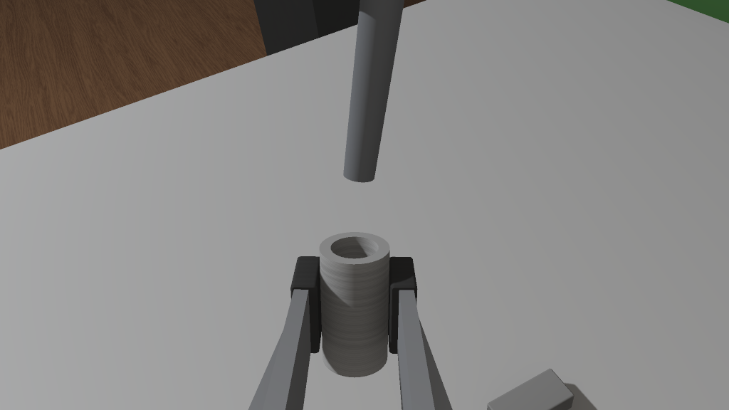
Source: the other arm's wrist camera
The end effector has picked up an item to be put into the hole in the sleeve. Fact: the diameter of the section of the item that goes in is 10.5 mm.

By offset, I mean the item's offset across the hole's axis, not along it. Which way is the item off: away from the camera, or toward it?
toward

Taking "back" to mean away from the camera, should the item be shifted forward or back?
back

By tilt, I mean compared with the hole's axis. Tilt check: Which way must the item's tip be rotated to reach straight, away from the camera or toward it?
The tip must be rotated 2.6° toward the camera.

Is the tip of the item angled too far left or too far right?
Too far left

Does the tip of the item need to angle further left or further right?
Further right

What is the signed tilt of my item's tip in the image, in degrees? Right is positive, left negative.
-7.0°

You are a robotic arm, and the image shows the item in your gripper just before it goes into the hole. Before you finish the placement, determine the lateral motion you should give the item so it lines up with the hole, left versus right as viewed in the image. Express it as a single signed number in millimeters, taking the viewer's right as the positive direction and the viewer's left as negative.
-1.3 mm
